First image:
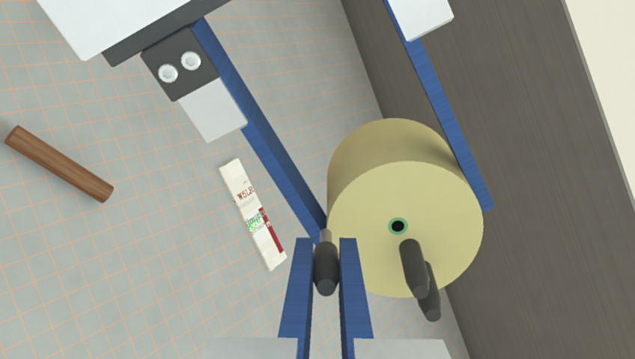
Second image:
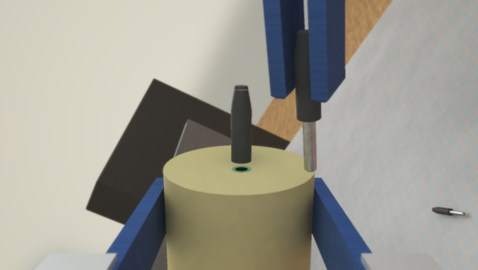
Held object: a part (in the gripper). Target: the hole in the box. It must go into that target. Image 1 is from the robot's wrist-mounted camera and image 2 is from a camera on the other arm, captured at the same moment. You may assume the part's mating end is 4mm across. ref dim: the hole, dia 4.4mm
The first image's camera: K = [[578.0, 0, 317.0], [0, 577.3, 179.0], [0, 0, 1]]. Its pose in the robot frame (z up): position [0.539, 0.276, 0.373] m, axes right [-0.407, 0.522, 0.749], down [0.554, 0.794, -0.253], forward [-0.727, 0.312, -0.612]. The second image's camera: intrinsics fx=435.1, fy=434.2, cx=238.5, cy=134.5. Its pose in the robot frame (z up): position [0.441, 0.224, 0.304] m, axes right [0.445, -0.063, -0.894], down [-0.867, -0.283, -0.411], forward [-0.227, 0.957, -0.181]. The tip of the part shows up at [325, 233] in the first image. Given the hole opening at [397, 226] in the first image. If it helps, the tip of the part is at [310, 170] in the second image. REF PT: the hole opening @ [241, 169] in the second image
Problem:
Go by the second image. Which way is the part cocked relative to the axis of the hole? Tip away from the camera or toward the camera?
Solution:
Away
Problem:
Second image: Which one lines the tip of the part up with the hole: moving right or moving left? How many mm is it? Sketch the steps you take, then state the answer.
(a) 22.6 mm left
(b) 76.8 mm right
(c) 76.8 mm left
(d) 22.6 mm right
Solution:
Tip at [310, 170], hole at [241, 169]
Gap along the axis ≈ 3.3 mm
Pushed straight in, it lands at [310, 179]
Its miss has a component of 68.8 px right
Scale that way ≈ 3.05 px/mm
Offset = 68.8 / 3.05 = 22.6 mm
Final answer: a
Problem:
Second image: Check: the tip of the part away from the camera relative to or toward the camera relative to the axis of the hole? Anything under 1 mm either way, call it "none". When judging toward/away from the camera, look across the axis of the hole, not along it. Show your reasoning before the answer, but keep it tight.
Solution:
The second image: tip at [310, 170], hole at [241, 169]
The first image: tip at [325, 233], hole at [397, 226]
Let g be the gap along the axis, d the offset away from the second image's camera, and s the offset to the right in the second image
s ≈ 22.5 mm
In the second image it looks -0.2 mm out along the axis: 0.94 g + 0.33 d - 0.03 s = -0.2
In the first image it looks -2.5 mm out along the axis: 0.49 g + 0.86 d + 0.13 s = -2.5
Solving: g = 3.4 mm, d = -8.2 mm
Final answer: Toward
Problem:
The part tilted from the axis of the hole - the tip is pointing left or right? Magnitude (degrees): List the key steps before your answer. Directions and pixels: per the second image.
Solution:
Tip at [310, 170]
30 mm back along its center line: [307, 79]
If it were straight, that would be at [314, 75]
The difference has a component of 8.3 px left
At about 3.45 px/mm, that's 8.3 / 3.45 = 2.4 mm
Its rear end leans asin(2.4 / 30) = 5° that way, so its tip points right
Final answer: Right, 5°
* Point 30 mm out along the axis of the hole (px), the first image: [409, 276]
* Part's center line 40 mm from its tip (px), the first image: [326, 282]
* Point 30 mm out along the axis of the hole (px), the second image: [241, 81]
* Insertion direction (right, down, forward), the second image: [0.00, 0.97, 0.25]
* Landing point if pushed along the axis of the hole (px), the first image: [325, 228]
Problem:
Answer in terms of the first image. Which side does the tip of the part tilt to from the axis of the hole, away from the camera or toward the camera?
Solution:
Away
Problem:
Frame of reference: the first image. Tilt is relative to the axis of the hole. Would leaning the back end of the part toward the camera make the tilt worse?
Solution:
Yes
